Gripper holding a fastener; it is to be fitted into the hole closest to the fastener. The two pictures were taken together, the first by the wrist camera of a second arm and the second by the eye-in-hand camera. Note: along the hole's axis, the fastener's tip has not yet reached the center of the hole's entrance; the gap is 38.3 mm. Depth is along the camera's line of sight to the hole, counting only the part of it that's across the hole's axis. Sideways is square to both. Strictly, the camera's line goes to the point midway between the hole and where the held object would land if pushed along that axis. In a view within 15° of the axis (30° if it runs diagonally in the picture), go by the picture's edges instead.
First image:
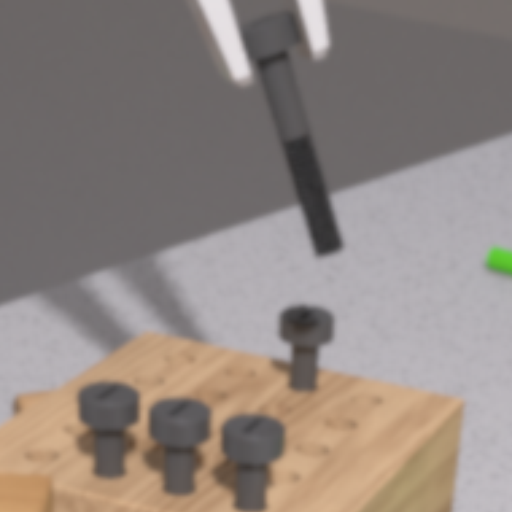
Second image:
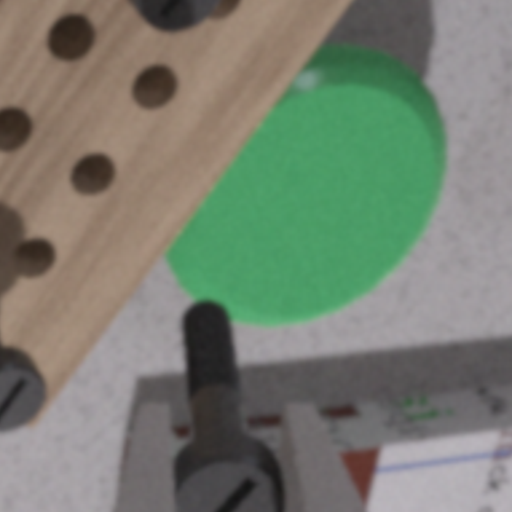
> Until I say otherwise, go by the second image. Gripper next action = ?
Swing the fastener's rear end 12° right and 17° away from the camera, pivoting on its tip. Shift the fastener 1.3 mm left. Then push it straight in.
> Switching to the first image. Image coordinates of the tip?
[329, 251]
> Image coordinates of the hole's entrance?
[312, 449]
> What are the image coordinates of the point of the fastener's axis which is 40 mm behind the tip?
[261, 23]
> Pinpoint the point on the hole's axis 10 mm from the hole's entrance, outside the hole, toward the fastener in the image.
[315, 400]
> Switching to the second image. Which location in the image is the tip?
[206, 320]
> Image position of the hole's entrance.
[93, 174]
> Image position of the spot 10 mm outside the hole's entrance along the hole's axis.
[117, 210]
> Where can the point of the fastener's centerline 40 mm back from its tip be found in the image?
[227, 506]
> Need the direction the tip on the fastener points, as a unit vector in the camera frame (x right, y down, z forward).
[0.00, -0.50, 0.87]
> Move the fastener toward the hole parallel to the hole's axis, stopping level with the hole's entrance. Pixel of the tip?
[100, 169]
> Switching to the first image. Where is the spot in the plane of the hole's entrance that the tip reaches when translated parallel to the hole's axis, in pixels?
[317, 447]
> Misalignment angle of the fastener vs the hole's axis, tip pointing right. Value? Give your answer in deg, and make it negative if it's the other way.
21
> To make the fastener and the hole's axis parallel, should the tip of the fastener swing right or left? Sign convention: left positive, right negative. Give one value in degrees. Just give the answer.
21
